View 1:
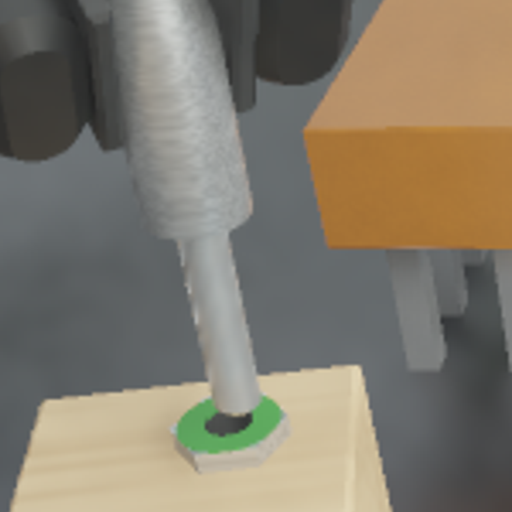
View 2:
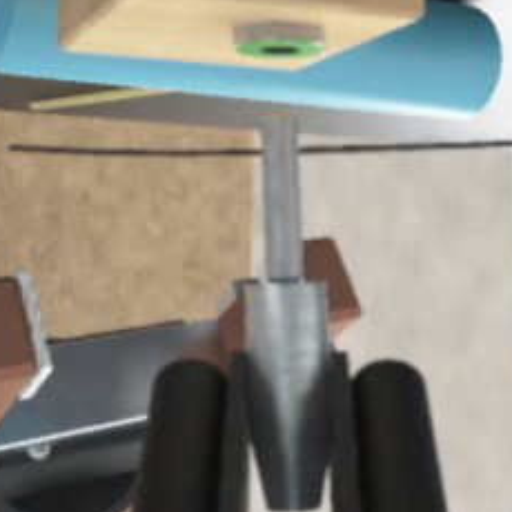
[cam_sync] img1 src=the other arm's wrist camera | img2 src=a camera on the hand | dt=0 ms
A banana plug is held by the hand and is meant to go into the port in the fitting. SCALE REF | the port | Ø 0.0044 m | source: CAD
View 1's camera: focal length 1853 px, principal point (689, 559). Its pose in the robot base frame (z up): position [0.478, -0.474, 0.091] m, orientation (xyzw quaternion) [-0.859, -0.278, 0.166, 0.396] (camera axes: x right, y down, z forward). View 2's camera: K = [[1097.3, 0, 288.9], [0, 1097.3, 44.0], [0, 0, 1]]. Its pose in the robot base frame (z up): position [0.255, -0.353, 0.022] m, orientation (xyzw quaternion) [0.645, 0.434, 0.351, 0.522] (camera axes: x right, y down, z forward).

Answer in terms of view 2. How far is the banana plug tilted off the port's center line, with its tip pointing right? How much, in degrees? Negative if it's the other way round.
-2
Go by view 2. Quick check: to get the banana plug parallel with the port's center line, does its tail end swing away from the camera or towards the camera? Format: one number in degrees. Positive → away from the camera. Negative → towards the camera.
0
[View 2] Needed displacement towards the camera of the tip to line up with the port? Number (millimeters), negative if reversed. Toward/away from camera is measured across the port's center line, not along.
7.0
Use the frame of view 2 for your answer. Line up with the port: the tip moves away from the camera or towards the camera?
towards
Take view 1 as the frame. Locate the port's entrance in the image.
(228, 422)
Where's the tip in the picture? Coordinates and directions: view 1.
(238, 406)
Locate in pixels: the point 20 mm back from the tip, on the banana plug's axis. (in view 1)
(192, 190)
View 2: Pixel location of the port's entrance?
(280, 50)
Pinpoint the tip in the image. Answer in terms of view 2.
(278, 114)
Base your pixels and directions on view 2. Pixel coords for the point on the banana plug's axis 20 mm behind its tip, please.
(285, 302)
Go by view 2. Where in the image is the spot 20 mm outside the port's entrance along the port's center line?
(279, 245)
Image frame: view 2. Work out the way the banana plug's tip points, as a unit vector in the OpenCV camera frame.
[-0.04, -0.98, 0.21]
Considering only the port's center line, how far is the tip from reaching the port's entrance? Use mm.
5.7 mm
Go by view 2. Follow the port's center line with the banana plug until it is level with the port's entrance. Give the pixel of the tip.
(278, 63)
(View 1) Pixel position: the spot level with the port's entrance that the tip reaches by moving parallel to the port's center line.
(253, 461)
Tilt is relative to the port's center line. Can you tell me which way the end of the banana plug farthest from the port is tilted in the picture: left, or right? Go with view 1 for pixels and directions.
Right
